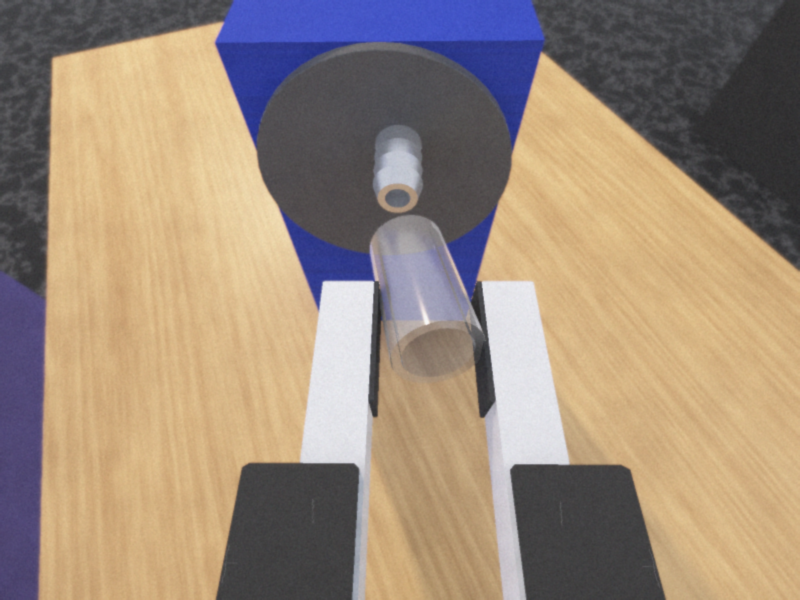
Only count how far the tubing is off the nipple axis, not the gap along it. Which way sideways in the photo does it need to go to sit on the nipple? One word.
left

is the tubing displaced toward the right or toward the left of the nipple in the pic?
toward the right

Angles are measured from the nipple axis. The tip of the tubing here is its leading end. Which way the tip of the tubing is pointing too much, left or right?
It points too much to the left.

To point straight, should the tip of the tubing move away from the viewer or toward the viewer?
toward

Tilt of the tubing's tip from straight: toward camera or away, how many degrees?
Away, 15°

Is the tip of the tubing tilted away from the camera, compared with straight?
Yes
